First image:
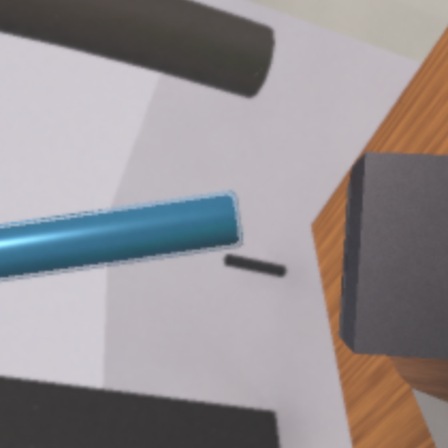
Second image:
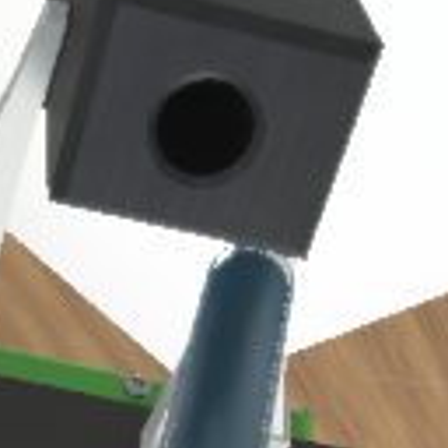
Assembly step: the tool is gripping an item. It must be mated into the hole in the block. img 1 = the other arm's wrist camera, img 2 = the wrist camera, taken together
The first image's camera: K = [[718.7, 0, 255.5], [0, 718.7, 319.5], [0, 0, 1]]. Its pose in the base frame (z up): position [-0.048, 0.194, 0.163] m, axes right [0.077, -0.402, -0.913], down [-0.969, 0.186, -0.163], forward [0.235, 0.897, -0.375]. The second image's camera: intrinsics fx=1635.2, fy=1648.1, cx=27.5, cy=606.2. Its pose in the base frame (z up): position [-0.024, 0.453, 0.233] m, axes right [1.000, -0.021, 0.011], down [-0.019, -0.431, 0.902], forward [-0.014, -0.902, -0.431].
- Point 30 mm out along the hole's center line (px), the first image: (183, 254)
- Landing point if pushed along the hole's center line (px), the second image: (233, 210)
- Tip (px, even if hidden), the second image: (250, 279)
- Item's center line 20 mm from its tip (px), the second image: (231, 366)
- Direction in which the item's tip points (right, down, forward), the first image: [0.99, -0.14, -0.03]
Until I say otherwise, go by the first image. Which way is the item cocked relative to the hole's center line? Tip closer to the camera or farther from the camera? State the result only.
Farther
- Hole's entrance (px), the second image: (205, 131)
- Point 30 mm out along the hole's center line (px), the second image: (231, 239)
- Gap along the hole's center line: 19 mm
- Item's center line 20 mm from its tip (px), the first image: (126, 234)
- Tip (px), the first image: (239, 218)
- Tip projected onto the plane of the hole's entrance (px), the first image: (348, 223)
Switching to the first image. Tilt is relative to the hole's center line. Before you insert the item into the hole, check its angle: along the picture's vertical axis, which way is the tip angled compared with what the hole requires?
Up
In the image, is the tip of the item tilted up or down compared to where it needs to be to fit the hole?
up
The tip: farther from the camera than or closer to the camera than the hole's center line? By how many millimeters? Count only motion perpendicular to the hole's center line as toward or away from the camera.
8 mm closer
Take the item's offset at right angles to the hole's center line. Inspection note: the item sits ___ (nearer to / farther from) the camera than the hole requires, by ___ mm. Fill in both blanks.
Nearer to, 8 mm
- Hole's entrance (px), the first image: (344, 262)
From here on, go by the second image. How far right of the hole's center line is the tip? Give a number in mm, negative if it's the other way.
1
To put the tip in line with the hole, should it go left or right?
Left
